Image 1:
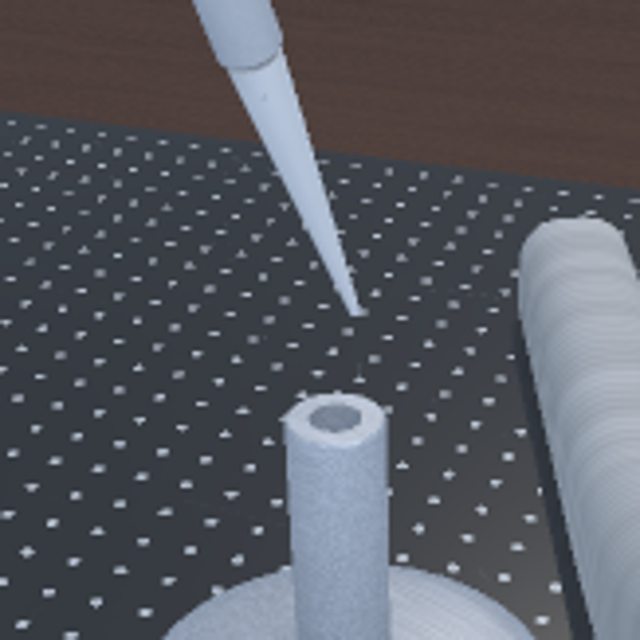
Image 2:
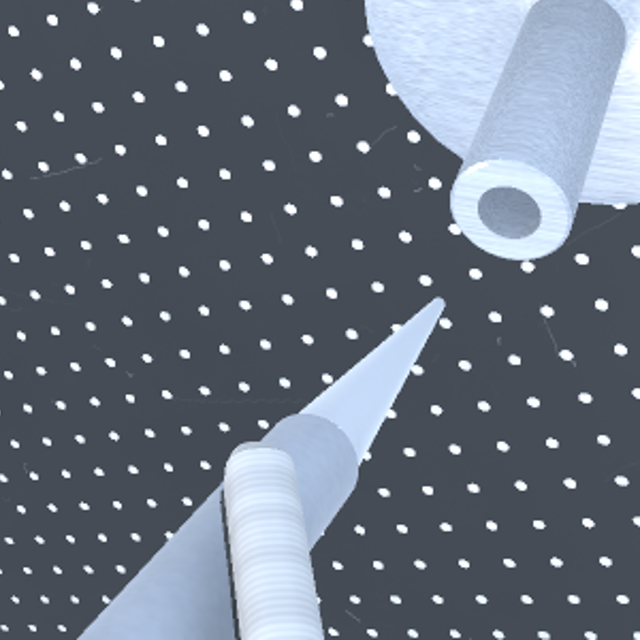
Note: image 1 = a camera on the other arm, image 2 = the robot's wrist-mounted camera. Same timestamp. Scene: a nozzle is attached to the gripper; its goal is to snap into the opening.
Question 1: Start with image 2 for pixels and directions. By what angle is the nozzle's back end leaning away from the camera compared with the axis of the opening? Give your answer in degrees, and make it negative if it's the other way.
-21

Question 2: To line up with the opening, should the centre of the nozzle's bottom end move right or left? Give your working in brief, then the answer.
Leading end at x=438, y=303, opening at x=509, y=212
Gap along the axis ≈ 16.2 mm
Pushed straight in, it lands at x=475, y=210
Its miss has a component of 31.7 px left
Scale that way ≈ 9.77 px/mm
Offset = 31.7 / 9.77 = 3.2 mm
Answer: Right

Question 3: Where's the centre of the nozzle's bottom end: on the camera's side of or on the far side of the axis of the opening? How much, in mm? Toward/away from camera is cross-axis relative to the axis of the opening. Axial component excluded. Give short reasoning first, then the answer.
Image 2: leading end at x=438, y=303, opening at x=509, y=212
Image 1: leading end at x=355, y=312, opening at x=335, y=418
Let g be the gap along the axis, d the offset away from image 2's camera, and s the offset to the right in image 2
s ≈ -3.2 mm
In image 2 it looks 10.8 mm out along the axis: 0.6 g + 0.8 d + 0.01 s = 10.8
In image 1 it looks 2.9 mm across the axis (right is positive): 0.86 d - 0.52 s = 2.9
Solving: g = 16.1 mm, d = 1.4 mm
Answer: Far side, 1.4 mm
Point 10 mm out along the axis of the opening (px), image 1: x=332, y=349
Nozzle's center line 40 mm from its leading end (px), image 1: x=250, y=50
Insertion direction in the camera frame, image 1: [0.02, 0.85, 0.52]
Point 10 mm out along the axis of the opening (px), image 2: x=488, y=269
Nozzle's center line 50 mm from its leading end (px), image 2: x=266, y=515
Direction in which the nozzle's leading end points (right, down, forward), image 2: [0.42, -0.10, 0.90]
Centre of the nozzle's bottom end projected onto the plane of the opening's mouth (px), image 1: x=358, y=425
